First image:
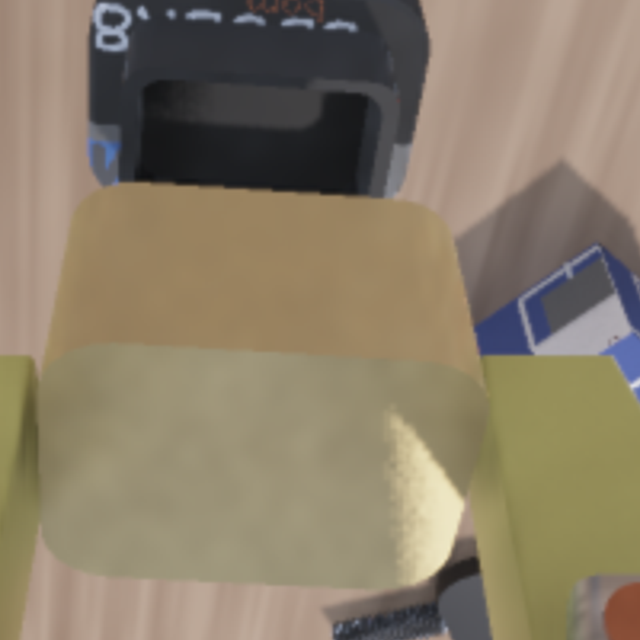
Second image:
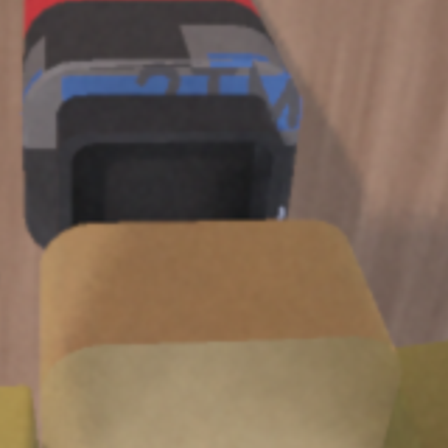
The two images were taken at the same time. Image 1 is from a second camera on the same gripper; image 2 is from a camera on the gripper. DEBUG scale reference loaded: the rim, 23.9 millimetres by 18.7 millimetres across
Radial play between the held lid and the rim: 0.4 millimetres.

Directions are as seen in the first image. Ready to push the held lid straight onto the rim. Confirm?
Yes. It's lined up and straight, so guide it straight on.
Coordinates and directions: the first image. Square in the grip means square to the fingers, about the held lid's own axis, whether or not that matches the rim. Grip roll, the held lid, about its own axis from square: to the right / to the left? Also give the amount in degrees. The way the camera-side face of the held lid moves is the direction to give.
right, 5°
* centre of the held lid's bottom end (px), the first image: (254,307)
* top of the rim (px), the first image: (254,165)
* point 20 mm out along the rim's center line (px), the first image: (255,321)
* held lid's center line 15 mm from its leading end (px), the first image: (255,464)
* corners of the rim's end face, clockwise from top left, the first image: (121,64), (405,84), (373,254), (117,238)
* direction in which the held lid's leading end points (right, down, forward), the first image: [0.00, -0.58, 0.81]
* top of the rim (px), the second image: (170,210)
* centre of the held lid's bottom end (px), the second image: (193,323)
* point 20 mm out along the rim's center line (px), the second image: (194,330)
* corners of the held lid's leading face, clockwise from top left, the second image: (39,222), (358,216), (321,406), (42,416)
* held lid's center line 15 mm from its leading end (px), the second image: (215,440)
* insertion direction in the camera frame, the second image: [0.01, -0.50, 0.86]
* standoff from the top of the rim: 18.8 mm
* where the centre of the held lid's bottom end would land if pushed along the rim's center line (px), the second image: (170,212)
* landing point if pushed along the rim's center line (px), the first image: (254,163)
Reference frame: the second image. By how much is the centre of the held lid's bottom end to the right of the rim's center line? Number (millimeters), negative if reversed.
0.0
